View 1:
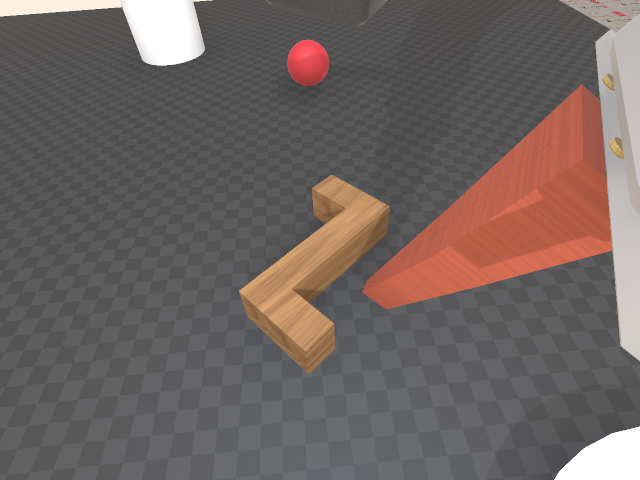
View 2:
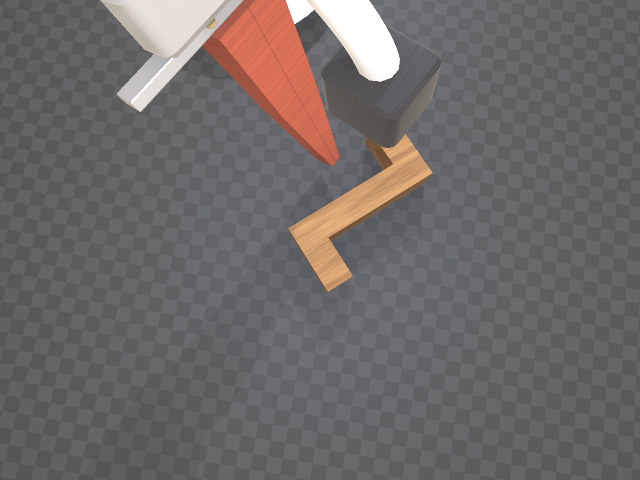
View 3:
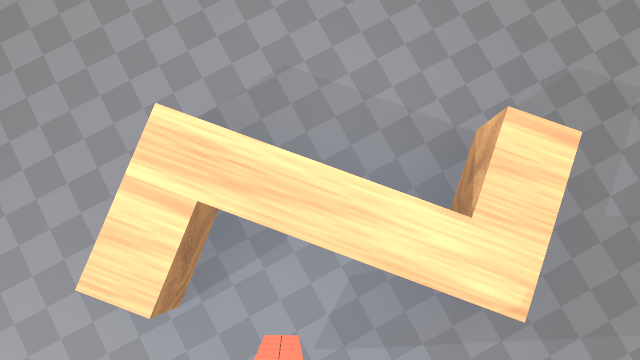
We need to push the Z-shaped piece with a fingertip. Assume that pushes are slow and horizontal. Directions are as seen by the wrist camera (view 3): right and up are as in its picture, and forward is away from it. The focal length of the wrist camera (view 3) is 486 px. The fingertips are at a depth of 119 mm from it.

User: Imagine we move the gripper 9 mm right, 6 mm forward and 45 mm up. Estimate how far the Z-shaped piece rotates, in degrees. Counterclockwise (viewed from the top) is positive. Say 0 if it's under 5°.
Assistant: -15
